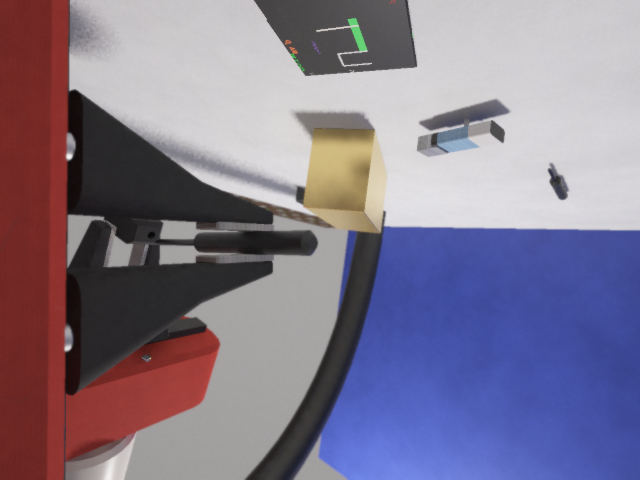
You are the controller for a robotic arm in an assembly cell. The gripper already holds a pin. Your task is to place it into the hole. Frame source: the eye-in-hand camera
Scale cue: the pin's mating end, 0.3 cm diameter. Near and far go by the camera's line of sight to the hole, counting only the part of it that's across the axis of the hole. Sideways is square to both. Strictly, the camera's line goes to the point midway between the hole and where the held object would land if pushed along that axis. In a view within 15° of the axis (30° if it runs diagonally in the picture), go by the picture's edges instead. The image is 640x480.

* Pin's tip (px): (154, 242)
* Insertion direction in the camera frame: [-0.77, -0.36, 0.52]
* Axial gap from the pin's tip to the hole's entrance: 8.6 mm
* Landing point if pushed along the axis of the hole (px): (145, 235)

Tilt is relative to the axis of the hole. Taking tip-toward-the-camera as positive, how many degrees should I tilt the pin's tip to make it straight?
12 degrees

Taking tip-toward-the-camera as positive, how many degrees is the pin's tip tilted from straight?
-12 degrees

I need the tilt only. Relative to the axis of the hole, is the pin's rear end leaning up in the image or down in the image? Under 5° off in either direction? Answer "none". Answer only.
Up

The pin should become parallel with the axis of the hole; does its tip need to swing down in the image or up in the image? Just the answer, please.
Up

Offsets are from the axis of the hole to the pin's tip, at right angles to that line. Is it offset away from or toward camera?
Toward

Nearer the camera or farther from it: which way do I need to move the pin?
Farther from it.
